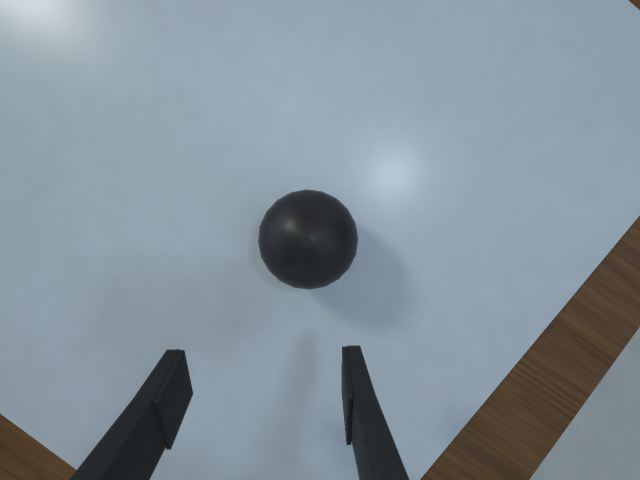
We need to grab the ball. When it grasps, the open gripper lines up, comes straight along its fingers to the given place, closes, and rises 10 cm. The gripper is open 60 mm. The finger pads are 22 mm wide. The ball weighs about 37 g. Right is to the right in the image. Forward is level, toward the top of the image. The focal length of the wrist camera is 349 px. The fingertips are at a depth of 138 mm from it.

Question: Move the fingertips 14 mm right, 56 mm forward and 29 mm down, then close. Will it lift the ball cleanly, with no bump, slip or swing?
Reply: Yes.

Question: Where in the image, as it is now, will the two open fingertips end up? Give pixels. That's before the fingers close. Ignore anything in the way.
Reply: [239, 227] and [366, 225]

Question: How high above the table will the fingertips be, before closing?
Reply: 32 mm
